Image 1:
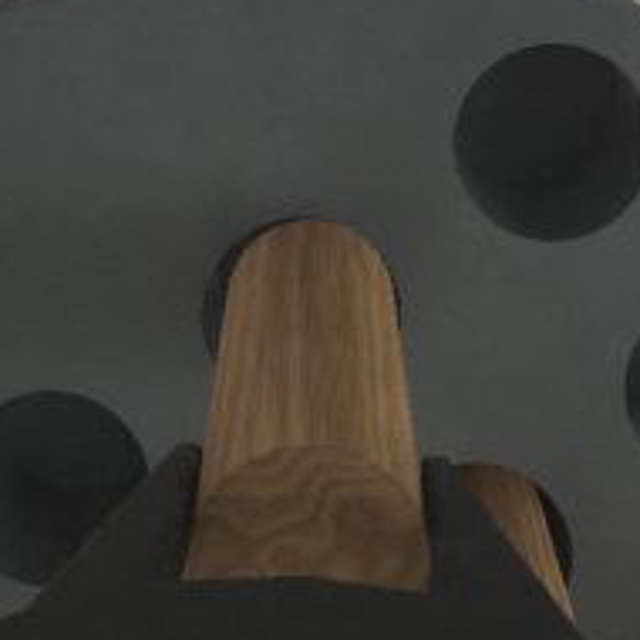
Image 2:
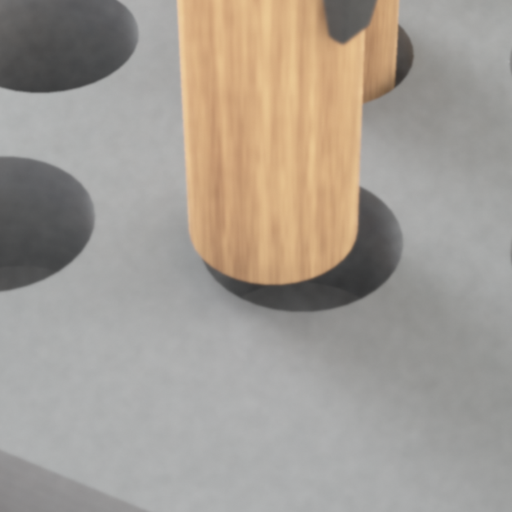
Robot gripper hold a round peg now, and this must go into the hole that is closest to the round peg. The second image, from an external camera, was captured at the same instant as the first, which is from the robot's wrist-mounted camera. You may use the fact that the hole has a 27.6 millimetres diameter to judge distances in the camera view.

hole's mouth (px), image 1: (301, 316)
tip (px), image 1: (310, 301)
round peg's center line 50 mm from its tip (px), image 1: (309, 555)
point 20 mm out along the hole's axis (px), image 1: (299, 395)
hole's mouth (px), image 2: (301, 239)
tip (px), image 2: (273, 225)
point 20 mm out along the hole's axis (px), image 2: (302, 124)
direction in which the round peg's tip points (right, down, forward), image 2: [-0.02, 0.71, 0.70]
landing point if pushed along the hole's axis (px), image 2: (273, 252)
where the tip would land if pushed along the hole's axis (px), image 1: (310, 284)
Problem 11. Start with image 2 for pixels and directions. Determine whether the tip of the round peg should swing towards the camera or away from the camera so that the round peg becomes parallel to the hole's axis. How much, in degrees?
0°
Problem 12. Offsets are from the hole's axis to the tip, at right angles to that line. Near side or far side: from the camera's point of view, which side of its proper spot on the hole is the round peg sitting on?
Near side
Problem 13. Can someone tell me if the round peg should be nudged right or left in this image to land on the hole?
It should be nudged right.
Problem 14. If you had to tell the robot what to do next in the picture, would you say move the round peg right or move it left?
I'd say move it right.
